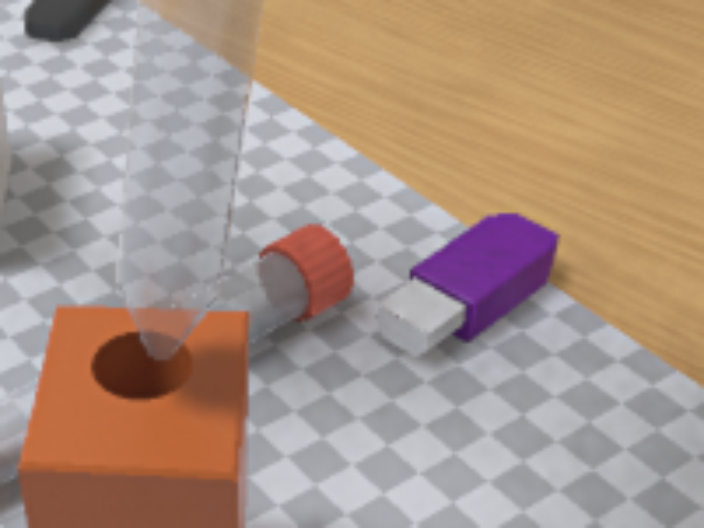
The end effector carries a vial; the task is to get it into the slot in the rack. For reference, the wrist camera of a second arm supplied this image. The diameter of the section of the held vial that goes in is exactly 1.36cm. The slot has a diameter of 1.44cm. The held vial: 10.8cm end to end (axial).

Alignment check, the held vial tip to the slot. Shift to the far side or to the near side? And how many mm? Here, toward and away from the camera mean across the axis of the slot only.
far side, 3 mm

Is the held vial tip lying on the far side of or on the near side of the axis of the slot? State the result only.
near side

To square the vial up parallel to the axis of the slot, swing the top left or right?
left

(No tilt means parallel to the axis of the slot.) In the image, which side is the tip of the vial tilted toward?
Left

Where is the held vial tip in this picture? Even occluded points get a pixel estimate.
[160, 351]

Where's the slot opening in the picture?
[142, 364]

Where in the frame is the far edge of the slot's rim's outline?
[140, 330]

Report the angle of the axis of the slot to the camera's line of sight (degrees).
47°

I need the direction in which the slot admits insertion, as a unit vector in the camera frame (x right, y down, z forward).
[0.05, 0.72, 0.69]

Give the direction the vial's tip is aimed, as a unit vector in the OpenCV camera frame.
[-0.07, 0.72, 0.69]

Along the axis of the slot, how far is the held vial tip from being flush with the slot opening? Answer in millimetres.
5 mm

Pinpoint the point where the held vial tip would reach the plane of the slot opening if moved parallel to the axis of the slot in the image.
[161, 376]

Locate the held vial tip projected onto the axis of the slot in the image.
[140, 340]

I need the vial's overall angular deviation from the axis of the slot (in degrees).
7°
